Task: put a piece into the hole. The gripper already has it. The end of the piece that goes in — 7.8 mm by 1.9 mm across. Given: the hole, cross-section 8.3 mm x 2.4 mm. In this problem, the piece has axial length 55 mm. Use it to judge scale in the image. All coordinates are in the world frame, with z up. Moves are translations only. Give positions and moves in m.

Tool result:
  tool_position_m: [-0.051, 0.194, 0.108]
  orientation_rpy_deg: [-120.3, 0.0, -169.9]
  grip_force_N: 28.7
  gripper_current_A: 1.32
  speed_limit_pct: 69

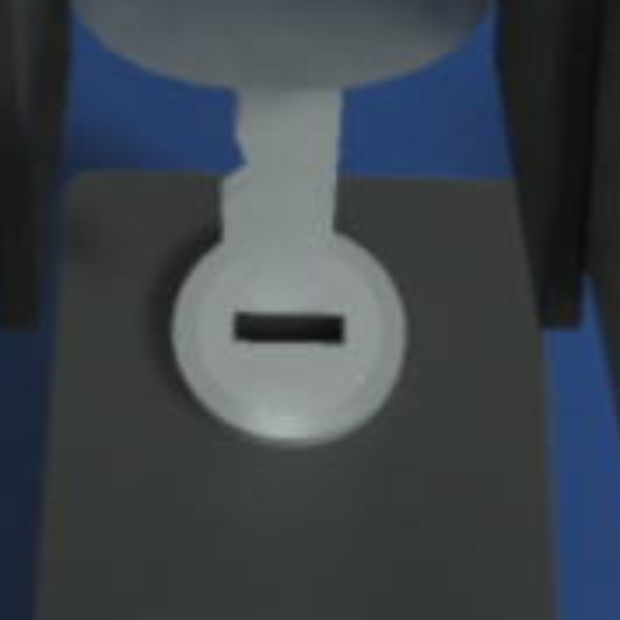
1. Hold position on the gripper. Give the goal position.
[-0.051, 0.194, 0.108]
